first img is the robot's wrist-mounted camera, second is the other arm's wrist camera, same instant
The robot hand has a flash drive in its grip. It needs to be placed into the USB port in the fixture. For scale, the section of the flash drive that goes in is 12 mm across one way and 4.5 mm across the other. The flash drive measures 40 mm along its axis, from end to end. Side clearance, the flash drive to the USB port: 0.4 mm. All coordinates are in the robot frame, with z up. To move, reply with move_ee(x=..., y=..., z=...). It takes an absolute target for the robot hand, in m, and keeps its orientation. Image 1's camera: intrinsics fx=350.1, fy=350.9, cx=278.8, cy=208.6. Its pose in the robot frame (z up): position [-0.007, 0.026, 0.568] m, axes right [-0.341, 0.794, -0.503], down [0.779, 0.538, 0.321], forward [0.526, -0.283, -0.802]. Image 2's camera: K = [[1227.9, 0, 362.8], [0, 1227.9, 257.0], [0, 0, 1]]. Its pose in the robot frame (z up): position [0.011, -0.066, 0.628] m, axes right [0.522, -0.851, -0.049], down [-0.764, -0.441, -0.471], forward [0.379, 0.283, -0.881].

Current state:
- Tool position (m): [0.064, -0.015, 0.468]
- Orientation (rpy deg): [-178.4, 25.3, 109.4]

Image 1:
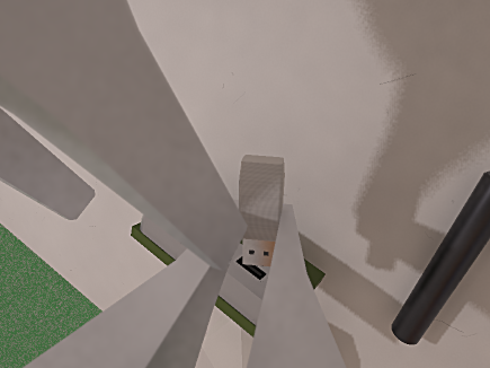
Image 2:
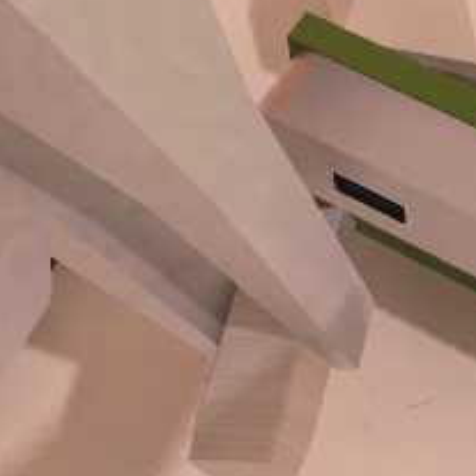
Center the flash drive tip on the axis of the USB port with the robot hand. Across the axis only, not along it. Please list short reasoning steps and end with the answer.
Now at [0.064, -0.015, 0.468]
Move by [0.000, -0.004, -0.004]
x: 0.064 + 0.000 = 0.064
y: -0.015 - 0.004 = -0.019
z: 0.468 - 0.004 = 0.464
Answer: move_ee(x=0.064, y=-0.019, z=0.464)
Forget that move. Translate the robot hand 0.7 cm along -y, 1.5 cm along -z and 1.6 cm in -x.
move_ee(x=0.048, y=-0.022, z=0.453)
